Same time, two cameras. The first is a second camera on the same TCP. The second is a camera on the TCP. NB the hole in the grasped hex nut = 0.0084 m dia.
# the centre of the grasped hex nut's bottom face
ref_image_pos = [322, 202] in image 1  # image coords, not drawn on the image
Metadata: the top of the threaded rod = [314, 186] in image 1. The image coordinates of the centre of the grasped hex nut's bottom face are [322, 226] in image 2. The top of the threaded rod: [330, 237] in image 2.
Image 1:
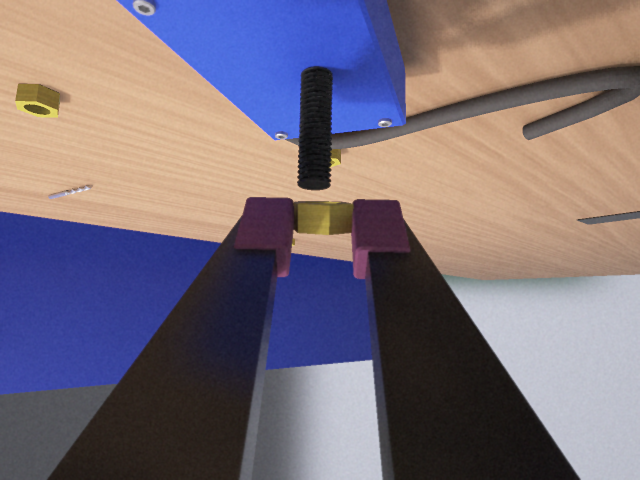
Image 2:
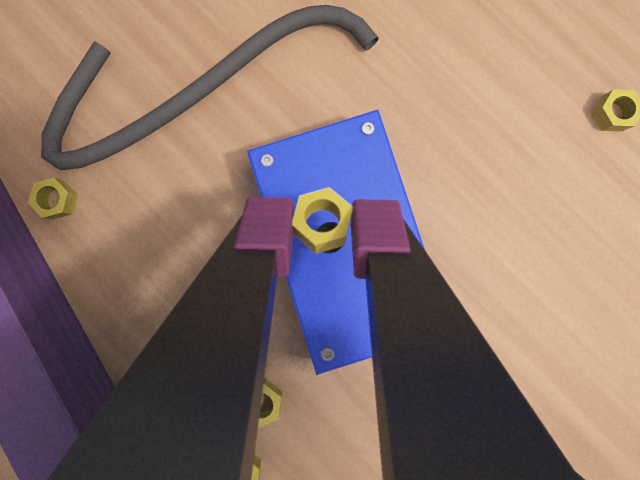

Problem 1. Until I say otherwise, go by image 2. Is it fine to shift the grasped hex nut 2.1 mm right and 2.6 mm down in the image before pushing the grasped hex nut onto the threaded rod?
No. Tilt the grasped hex nut's rear end 17 degrees down in the image, pivoting on its leading end. Then make that move, and slide it straight on.
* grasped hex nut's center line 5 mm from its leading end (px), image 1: [322, 223]
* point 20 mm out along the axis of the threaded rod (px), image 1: [311, 273]
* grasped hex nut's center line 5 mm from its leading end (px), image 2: [322, 218]
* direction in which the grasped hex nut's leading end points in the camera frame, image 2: [0.01, 0.35, 0.94]
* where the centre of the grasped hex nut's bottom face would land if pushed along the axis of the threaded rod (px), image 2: [322, 227]
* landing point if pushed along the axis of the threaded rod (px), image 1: [323, 189]
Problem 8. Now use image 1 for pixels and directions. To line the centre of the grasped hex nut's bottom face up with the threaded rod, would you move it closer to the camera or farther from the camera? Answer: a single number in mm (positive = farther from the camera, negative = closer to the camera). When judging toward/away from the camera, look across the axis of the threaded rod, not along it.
-2.5
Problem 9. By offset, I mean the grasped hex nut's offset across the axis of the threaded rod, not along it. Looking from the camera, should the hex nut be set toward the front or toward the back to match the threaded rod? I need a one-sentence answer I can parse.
It should be set toward the front.
